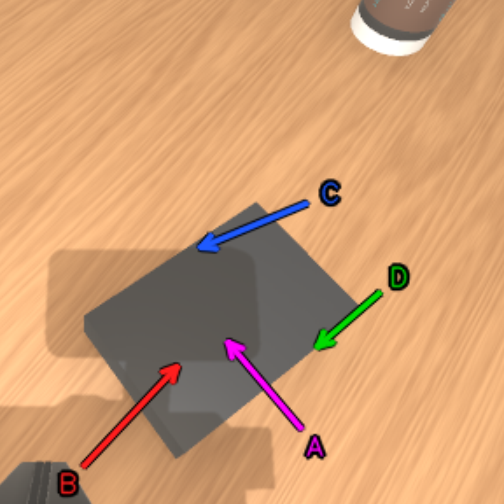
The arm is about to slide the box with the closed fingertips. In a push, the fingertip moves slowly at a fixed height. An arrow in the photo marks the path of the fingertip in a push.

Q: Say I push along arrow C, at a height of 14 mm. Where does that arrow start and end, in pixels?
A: From [306, 203] to [200, 247]

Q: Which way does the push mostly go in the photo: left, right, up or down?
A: left

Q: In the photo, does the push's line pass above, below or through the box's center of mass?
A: Above it

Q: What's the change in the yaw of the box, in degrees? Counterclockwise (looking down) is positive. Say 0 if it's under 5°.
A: 26
